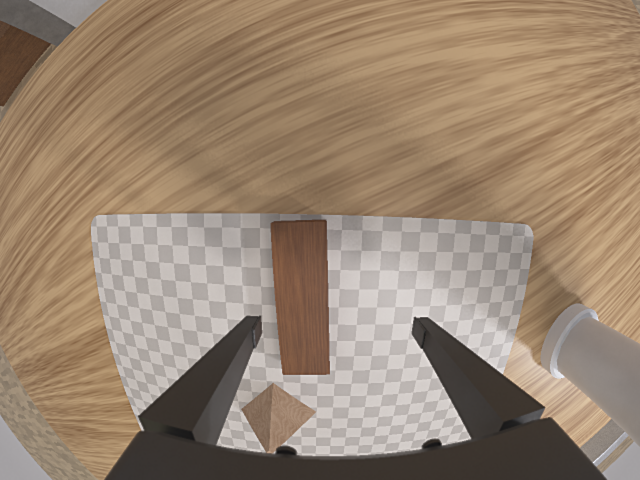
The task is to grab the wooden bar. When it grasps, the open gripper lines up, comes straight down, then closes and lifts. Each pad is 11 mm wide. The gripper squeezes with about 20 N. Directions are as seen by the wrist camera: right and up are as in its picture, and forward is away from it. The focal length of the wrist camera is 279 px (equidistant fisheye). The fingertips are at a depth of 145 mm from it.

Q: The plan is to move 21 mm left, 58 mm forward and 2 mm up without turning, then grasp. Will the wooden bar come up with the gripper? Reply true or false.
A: true

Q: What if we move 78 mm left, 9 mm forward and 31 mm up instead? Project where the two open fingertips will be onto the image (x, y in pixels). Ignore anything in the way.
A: [147, 263] and [271, 269]

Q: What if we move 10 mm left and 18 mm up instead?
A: [243, 291] and [397, 294]
